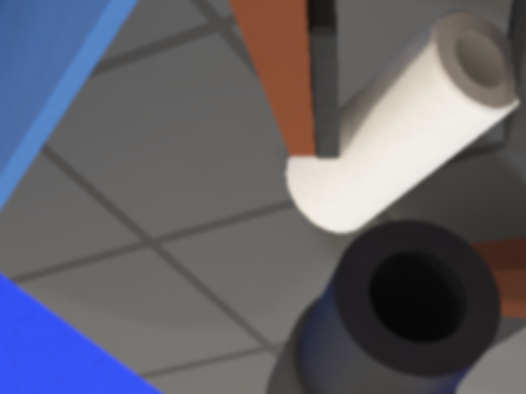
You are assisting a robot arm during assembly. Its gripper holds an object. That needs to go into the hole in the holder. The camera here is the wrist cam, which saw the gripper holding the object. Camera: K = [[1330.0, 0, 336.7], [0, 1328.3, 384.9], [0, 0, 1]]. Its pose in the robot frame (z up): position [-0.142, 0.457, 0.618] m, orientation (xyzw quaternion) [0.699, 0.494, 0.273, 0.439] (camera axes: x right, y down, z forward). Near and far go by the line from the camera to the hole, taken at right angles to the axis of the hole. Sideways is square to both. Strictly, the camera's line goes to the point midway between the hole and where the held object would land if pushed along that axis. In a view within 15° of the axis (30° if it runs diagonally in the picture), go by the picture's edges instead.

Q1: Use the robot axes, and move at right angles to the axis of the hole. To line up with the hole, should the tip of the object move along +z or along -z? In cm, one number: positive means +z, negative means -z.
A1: -0.37
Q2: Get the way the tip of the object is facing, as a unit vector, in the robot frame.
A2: [0.60, -0.80, -0.06]
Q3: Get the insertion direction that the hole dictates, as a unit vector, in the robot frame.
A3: [0.82, -0.57, -0.08]
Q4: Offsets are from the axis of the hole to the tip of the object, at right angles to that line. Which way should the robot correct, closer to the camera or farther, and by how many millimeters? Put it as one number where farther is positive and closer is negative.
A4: +10.1 mm
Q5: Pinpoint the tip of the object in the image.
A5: (330, 185)
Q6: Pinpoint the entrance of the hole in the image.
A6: (418, 296)
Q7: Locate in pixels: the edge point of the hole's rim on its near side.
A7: (397, 336)
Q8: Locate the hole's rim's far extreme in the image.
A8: (438, 258)
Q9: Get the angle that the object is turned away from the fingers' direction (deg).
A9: 33°
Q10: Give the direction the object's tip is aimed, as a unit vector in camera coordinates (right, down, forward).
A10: [-0.52, 0.32, 0.79]
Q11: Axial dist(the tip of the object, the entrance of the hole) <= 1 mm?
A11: No
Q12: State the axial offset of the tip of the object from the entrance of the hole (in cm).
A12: 2.79 cm
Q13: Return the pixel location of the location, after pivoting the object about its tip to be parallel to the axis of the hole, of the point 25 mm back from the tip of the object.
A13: (394, 41)
